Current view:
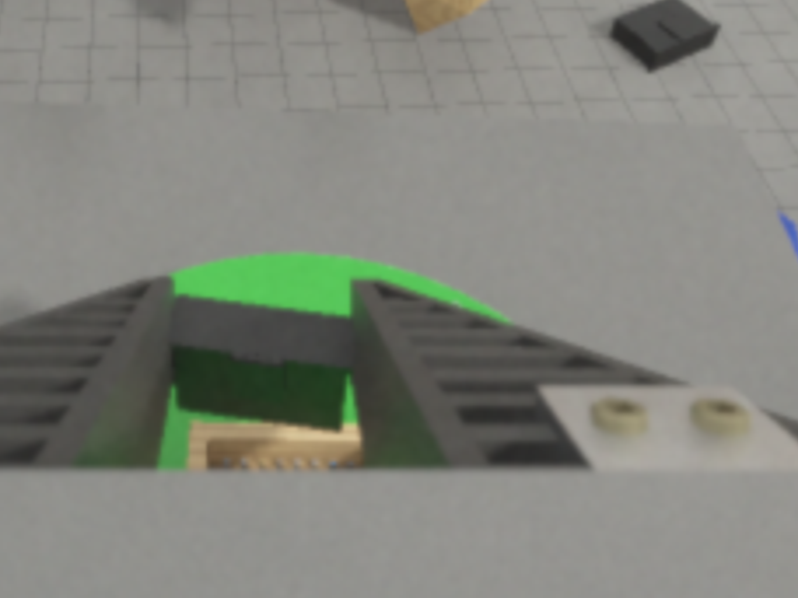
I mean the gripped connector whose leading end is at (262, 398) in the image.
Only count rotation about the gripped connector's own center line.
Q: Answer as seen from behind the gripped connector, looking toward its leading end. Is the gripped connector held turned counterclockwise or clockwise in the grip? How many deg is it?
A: clockwise, 9°
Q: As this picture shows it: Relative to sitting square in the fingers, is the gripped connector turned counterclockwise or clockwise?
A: clockwise
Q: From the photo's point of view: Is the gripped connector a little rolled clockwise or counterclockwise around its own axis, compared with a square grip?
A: clockwise
